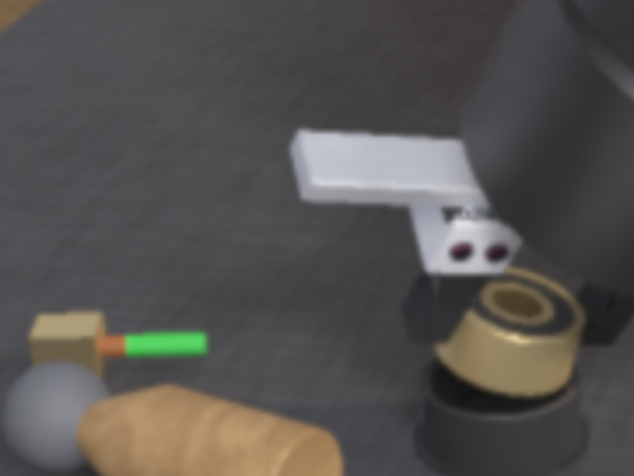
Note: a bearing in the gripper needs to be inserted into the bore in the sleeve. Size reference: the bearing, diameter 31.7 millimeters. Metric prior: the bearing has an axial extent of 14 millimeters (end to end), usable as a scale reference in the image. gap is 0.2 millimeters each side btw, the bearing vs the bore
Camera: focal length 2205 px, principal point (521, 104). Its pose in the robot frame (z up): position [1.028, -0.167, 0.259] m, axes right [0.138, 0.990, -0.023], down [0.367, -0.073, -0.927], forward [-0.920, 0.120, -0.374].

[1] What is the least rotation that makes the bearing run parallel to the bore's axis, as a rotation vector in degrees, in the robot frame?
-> [16, -5, 0]

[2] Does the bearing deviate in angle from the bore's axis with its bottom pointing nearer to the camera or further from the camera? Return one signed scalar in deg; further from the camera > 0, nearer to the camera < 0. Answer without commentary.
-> +3

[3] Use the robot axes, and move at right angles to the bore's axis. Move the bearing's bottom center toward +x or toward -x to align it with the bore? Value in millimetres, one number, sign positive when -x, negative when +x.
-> -2.4

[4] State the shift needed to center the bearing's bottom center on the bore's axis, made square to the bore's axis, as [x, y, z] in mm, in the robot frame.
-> [2.4, -0.8, 0.0]

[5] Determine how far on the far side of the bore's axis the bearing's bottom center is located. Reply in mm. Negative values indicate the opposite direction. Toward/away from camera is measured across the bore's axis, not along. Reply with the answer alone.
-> +2.4

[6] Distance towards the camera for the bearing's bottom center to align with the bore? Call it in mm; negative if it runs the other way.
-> +2.4
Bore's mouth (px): (500, 377)
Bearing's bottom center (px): (501, 354)
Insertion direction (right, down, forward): [0.02, 0.93, 0.37]
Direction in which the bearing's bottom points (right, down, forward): [-0.26, 0.88, 0.40]
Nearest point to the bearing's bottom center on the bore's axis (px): (499, 359)
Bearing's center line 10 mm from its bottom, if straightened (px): (500, 314)
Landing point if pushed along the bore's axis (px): (502, 372)
